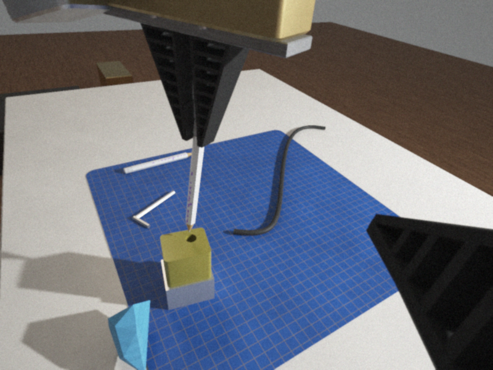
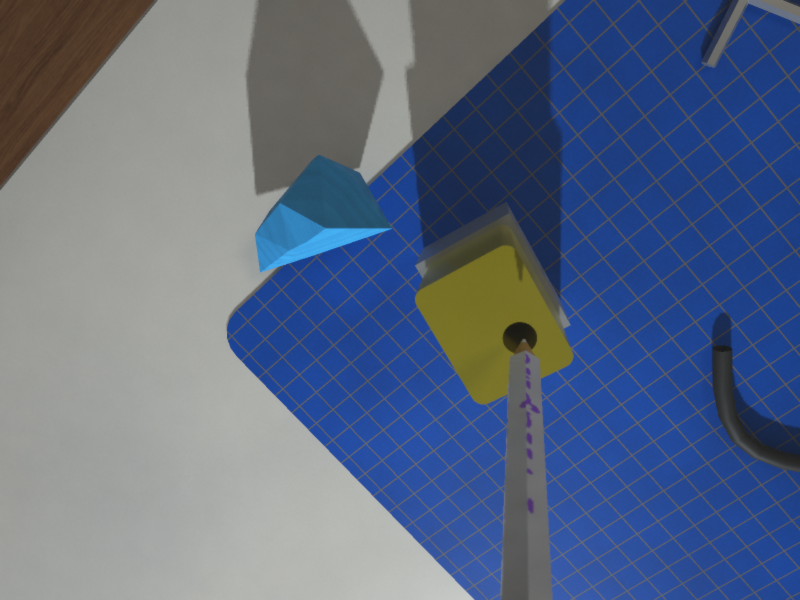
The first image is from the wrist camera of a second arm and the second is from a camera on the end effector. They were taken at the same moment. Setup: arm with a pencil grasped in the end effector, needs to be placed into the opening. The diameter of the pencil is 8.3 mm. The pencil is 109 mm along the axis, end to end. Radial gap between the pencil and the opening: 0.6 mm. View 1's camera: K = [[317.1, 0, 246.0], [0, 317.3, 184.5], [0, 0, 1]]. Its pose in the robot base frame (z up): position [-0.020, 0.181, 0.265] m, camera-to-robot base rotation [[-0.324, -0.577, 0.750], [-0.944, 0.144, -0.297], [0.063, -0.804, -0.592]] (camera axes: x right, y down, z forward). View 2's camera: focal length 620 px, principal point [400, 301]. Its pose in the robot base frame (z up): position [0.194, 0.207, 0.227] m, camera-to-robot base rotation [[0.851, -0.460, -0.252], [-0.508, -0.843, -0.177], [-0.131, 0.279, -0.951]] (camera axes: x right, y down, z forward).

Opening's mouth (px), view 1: [191, 238]
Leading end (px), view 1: [189, 231]
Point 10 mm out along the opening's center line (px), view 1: [190, 229]
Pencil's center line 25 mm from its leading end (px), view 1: [191, 211]
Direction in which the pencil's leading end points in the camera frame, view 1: [-0.19, 0.75, 0.64]
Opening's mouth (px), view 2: [519, 338]
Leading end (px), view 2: [523, 340]
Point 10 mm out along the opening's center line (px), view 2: [521, 351]
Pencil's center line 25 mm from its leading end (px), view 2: [524, 390]
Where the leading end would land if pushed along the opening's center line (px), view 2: [522, 332]
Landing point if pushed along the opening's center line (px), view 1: [189, 237]

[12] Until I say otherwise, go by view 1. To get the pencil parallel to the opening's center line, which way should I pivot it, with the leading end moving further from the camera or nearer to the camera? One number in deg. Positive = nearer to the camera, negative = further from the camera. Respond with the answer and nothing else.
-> 5

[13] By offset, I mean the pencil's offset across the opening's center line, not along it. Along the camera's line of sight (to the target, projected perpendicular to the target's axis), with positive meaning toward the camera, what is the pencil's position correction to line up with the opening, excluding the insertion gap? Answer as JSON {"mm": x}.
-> {"mm": 1.2}

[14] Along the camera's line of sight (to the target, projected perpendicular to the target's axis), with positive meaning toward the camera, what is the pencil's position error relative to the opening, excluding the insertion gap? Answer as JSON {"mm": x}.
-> {"mm": -1.2}

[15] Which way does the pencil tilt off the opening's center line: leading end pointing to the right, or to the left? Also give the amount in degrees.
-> 6 degrees left

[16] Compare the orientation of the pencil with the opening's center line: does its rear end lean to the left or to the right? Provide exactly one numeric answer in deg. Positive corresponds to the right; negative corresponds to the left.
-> 6

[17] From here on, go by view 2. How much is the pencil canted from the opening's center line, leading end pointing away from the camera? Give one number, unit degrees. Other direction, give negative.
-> -7
